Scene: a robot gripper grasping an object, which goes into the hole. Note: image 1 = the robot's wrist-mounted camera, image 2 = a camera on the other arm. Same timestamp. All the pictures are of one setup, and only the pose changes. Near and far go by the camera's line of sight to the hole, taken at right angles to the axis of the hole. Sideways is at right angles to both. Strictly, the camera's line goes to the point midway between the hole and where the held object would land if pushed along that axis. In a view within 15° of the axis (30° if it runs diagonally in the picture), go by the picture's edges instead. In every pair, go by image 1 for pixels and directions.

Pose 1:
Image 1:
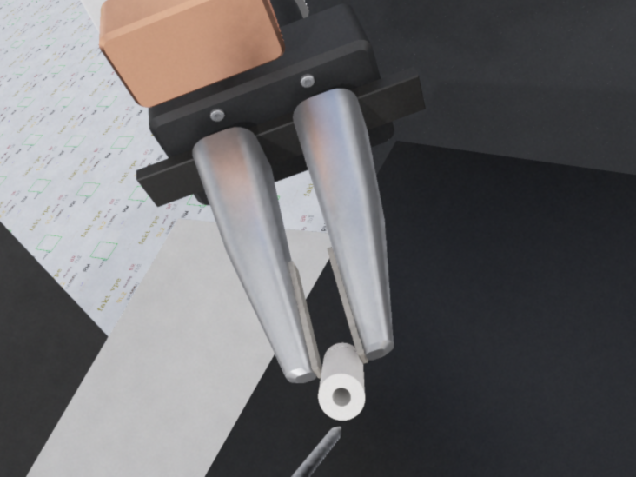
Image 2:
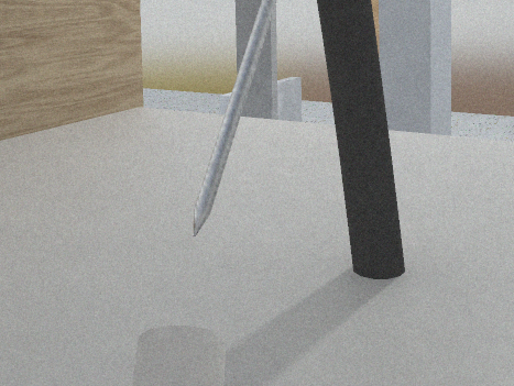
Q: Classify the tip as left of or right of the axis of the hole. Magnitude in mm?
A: 0.0 mm

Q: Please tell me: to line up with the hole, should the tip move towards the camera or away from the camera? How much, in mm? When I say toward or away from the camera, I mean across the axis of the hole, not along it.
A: 1.0 mm towards
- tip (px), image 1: (340, 427)
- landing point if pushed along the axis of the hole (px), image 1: (341, 401)
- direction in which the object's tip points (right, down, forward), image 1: [0.36, 0.04, 0.93]

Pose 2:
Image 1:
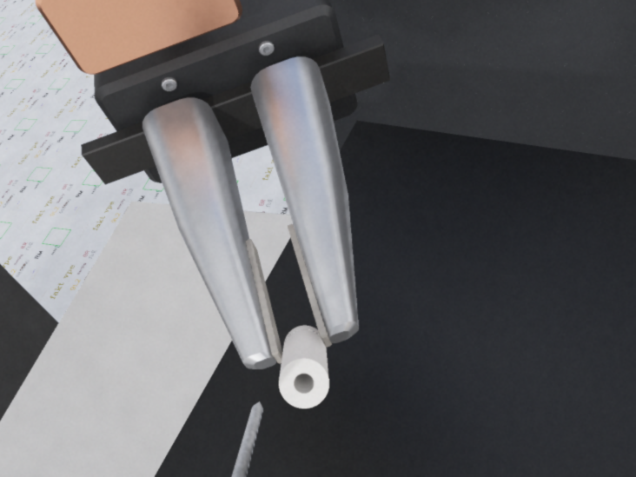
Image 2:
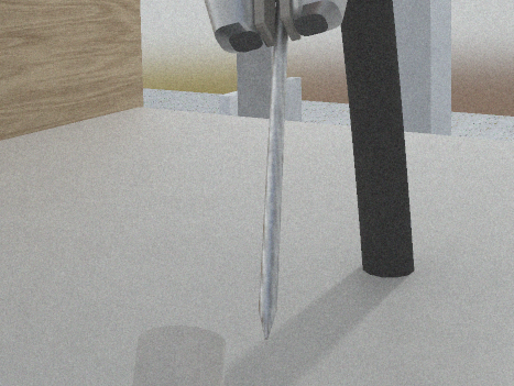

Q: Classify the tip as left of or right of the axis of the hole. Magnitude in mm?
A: 9.2 mm left

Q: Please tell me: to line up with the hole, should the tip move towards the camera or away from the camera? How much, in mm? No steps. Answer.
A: 5.2 mm towards
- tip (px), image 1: (259, 402)
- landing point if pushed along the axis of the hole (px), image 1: (259, 401)
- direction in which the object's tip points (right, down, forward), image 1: [0.06, -0.04, 1.00]

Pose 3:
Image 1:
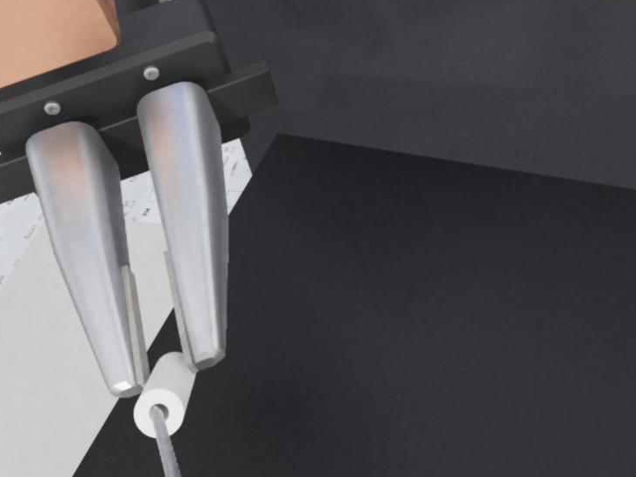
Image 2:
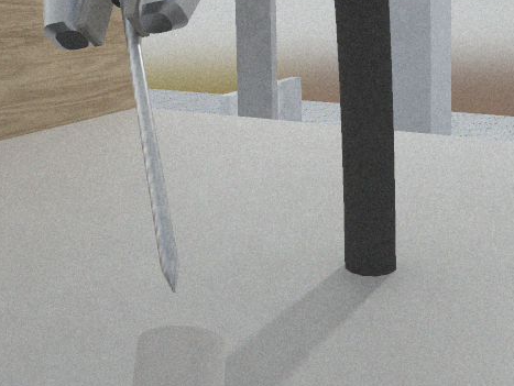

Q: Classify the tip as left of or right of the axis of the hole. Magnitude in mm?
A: 1.4 mm left

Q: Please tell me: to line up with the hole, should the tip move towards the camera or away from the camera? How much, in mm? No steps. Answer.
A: 3.2 mm away
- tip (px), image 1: (154, 406)
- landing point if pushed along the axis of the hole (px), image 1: (158, 397)
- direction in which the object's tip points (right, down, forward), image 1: [-0.32, -0.04, 0.95]
